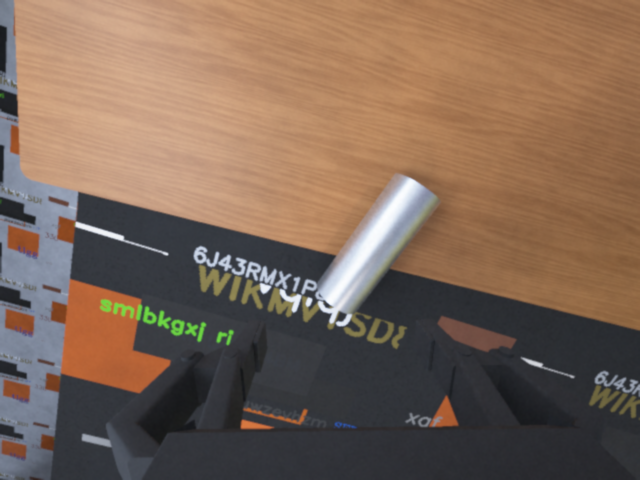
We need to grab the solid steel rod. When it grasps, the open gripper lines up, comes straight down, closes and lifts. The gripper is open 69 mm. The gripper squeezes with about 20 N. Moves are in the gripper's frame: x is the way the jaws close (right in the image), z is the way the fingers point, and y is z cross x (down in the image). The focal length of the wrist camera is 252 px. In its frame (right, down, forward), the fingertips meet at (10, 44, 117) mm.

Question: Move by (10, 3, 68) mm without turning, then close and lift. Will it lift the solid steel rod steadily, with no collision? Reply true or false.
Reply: false
